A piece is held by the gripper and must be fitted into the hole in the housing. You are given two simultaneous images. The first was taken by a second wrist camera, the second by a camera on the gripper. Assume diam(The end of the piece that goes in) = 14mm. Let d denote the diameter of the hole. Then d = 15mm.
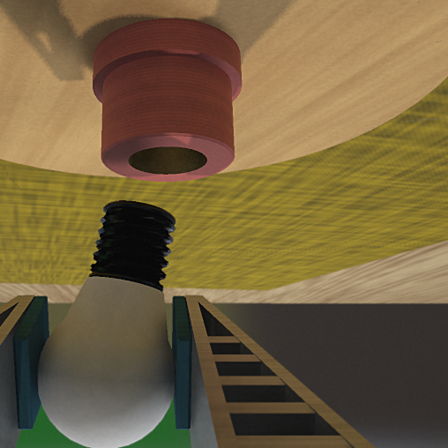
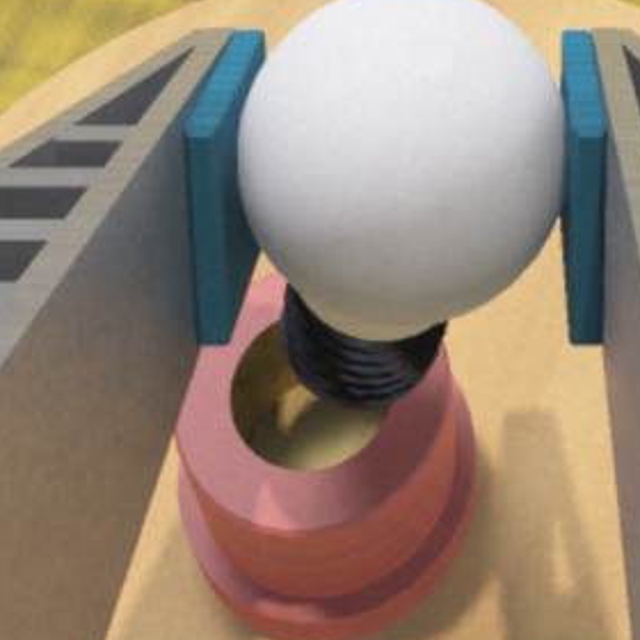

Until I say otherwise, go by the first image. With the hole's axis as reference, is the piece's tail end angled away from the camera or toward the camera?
Toward

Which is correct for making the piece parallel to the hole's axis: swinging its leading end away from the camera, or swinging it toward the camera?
Toward

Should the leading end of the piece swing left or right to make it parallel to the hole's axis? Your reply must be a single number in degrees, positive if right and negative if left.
-11

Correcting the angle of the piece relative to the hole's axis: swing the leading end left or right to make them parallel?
Left
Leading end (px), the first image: (140, 212)
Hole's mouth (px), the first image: (167, 161)
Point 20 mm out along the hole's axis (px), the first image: (168, 266)
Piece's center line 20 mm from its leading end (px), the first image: (118, 320)
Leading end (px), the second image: (360, 331)
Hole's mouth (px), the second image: (312, 385)
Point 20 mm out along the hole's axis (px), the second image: (287, 271)
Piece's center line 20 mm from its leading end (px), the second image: (389, 214)
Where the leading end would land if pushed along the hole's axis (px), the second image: (368, 385)
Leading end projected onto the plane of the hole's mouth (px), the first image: (140, 161)

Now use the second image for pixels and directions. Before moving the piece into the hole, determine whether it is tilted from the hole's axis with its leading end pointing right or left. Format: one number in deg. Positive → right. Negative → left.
-10
